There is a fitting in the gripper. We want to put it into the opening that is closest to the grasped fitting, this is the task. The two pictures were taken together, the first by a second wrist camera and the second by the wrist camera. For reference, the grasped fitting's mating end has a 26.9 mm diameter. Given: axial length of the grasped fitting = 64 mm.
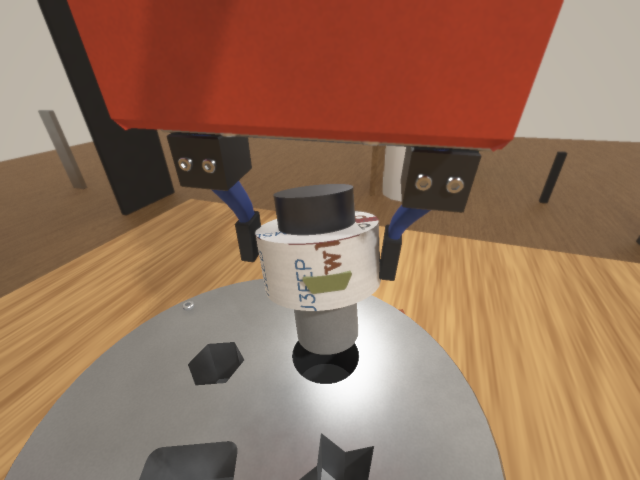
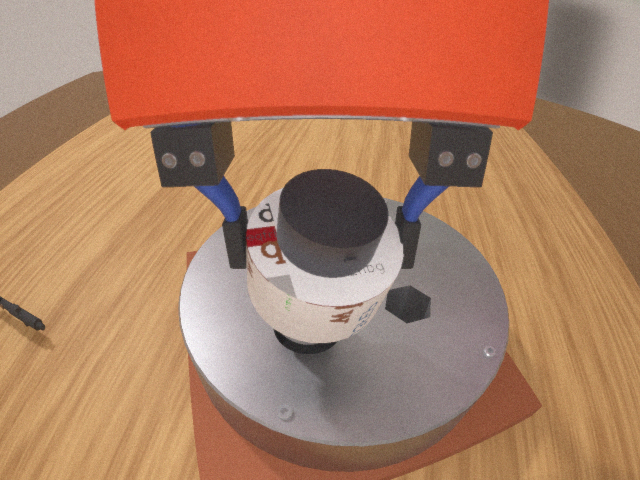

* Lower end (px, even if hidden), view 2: (306, 315)
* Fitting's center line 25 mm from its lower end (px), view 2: (314, 283)
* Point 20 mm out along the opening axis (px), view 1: (325, 321)
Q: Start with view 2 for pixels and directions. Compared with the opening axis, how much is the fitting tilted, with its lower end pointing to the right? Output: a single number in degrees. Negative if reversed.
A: -7
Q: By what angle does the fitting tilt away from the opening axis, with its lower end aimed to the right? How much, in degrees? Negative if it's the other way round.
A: -7
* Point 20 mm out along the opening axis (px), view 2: (308, 294)
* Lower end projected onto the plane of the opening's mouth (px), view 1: (328, 349)
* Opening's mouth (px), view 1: (325, 353)
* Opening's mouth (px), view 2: (308, 325)
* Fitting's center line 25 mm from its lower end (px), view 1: (323, 284)
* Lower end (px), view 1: (328, 335)
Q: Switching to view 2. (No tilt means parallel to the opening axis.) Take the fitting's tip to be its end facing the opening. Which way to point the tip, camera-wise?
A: Toward the camera.
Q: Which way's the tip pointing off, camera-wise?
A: Away from the camera.
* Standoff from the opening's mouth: 9.4 mm
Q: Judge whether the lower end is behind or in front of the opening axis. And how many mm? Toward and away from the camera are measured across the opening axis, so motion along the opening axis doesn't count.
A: 2.4 mm in front
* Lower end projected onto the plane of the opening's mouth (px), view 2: (306, 329)
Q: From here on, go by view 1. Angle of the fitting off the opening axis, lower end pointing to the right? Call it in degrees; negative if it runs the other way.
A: 5
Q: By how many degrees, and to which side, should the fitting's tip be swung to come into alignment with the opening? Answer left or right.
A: 5 degrees, left
